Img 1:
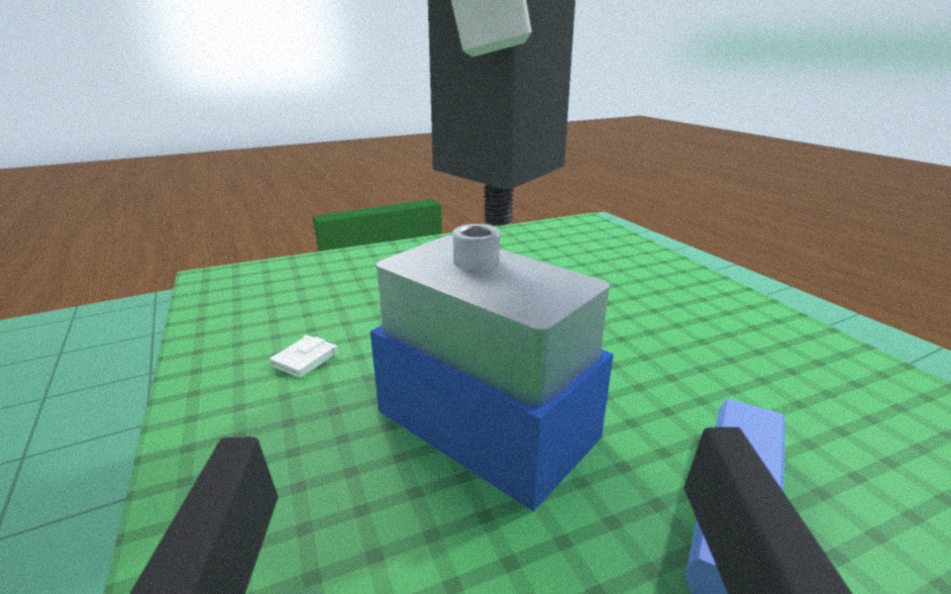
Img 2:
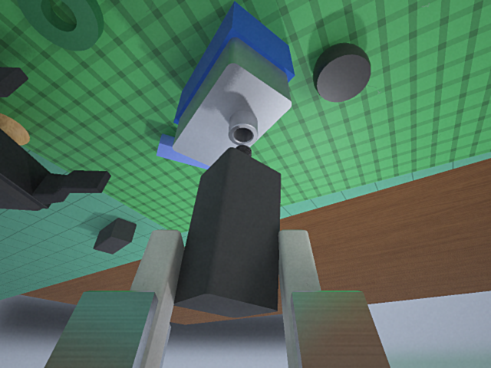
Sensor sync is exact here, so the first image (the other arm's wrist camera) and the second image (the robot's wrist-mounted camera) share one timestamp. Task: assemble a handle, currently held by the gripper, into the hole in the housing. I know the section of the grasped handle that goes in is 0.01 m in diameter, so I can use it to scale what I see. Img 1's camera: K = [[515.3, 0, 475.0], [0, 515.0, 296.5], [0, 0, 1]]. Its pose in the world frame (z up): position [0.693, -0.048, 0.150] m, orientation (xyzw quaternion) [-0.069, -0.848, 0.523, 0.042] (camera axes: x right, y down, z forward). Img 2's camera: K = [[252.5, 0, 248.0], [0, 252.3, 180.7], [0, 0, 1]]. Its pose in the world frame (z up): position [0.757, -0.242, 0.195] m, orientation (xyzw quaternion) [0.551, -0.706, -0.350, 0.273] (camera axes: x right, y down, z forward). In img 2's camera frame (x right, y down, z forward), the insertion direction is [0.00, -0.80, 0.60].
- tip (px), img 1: [498, 220]
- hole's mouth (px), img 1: [476, 231]
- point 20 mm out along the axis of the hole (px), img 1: [476, 173]
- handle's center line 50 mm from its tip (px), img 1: [501, 60]
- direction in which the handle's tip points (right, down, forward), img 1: [0.01, 0.85, 0.52]
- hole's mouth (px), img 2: [243, 135]
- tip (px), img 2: [243, 150]
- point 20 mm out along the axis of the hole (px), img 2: [242, 163]
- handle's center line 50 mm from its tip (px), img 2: [232, 231]
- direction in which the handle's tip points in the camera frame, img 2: [0.08, -0.80, 0.60]
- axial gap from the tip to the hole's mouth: 4.0 mm
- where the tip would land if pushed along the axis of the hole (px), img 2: [243, 145]
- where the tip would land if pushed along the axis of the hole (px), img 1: [497, 231]

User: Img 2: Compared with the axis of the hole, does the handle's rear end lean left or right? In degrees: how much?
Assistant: left, 5°

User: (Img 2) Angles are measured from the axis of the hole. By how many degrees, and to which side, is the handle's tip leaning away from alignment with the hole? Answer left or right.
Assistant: 5 degrees, right

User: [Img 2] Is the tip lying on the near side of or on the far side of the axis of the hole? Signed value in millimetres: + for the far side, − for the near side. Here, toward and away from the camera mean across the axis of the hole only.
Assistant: 7.4

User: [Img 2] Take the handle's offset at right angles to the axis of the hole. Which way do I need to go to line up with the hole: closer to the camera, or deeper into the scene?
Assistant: Closer to the camera.
